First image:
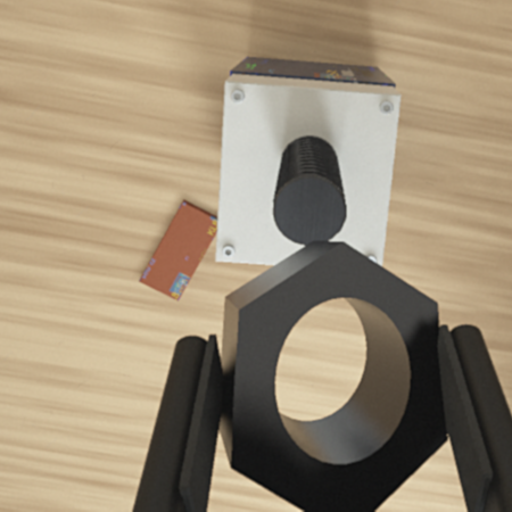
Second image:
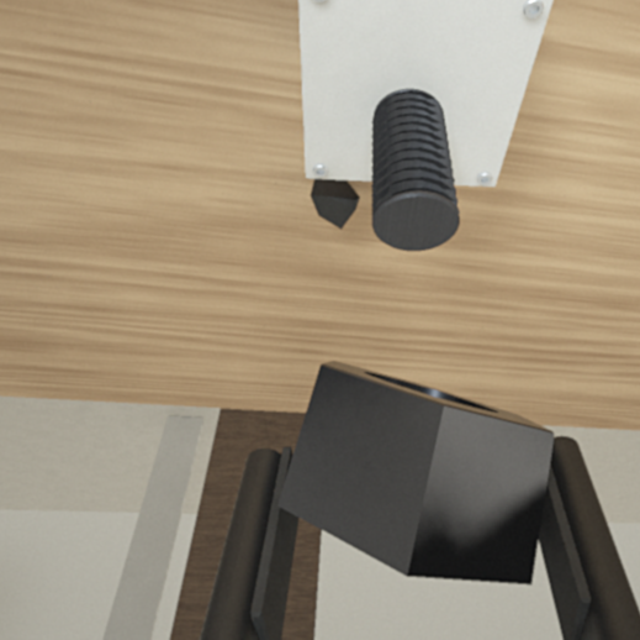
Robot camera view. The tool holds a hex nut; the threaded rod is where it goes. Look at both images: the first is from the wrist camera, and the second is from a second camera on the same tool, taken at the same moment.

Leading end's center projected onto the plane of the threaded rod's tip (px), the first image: (311, 241)
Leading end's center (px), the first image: (312, 351)
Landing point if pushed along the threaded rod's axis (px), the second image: (415, 200)
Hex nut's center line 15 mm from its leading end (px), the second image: (408, 484)
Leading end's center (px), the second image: (429, 391)
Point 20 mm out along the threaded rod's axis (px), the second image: (420, 291)
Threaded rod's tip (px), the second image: (416, 225)
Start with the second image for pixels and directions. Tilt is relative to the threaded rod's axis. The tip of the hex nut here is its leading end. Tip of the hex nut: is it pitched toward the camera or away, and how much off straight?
Toward, 26°
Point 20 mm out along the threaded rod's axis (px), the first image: (309, 244)
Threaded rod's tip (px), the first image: (309, 212)
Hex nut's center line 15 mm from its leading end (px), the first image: (335, 368)
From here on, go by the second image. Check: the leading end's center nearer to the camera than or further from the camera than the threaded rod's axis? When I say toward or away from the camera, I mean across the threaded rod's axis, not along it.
Nearer
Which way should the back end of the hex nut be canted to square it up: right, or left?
It should be canted right.
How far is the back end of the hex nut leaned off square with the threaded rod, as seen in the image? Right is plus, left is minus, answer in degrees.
-19°
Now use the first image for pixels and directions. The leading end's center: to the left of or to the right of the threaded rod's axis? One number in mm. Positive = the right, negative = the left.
1
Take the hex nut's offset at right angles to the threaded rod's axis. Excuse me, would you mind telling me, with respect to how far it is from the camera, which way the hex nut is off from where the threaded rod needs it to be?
Too far from the camera
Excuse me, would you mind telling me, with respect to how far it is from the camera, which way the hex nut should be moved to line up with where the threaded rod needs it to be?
Nearer the camera
